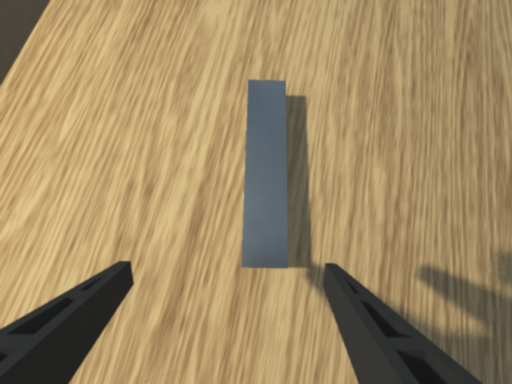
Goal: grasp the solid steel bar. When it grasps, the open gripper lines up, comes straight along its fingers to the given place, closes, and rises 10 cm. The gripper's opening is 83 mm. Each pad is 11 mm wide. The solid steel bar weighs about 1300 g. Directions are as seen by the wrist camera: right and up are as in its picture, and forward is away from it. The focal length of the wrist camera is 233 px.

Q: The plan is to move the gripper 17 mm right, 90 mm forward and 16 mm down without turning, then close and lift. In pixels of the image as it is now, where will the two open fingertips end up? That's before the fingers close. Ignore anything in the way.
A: [211, 254] and [312, 256]

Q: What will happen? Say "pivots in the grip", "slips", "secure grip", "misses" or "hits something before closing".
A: pivots in the grip

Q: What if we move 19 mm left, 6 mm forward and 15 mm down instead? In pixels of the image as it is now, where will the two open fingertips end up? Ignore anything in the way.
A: [96, 300] and [278, 302]

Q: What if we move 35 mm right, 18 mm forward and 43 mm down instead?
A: [219, 345] and [382, 346]

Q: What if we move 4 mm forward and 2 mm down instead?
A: [137, 272] and [321, 274]

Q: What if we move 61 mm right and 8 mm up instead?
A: [273, 253] and [464, 255]

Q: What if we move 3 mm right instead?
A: [140, 272] and [331, 274]

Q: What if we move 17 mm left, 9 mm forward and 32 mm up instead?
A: [107, 197] and [283, 200]

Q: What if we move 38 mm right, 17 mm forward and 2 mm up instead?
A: [224, 257] and [388, 259]

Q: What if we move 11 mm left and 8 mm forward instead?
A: [117, 266] and [294, 268]
